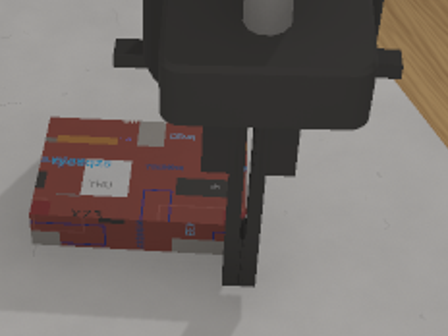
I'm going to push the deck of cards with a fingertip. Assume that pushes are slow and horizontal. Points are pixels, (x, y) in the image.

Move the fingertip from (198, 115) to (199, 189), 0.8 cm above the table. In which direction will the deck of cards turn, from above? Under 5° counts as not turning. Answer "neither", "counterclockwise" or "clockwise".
clockwise
